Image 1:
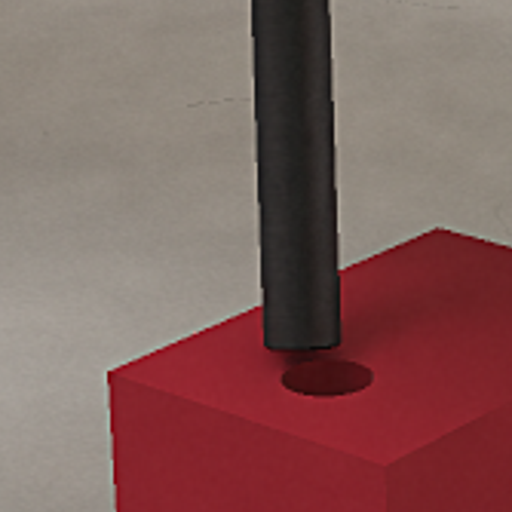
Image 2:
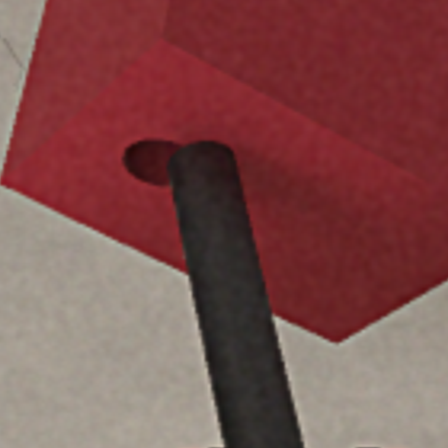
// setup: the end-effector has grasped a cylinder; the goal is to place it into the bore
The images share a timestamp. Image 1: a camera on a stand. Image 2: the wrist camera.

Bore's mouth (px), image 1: (327, 377)
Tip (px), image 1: (302, 347)
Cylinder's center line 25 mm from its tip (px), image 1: (291, 38)
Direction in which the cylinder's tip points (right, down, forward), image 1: [0.03, 1.00, 0.06]
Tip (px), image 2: (200, 160)
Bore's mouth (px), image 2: (161, 163)
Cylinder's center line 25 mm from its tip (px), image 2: (251, 393)
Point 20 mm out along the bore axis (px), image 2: (128, 348)
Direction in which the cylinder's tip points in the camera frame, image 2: [-0.20, -0.70, 0.69]
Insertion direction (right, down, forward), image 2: [0.09, -0.73, 0.67]
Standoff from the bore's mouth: 1.0 mm
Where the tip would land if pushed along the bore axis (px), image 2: (201, 152)
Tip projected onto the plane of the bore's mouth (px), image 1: (303, 359)
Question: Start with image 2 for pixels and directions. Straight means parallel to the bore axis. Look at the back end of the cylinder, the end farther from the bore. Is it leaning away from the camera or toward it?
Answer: Toward it
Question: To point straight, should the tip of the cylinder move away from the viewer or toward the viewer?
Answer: toward
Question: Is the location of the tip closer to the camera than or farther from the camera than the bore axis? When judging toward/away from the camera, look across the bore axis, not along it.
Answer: Closer
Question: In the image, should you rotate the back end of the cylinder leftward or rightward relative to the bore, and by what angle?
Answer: Leftward, 16.6°
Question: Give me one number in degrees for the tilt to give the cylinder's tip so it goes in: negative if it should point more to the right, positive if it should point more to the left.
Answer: -16.6°
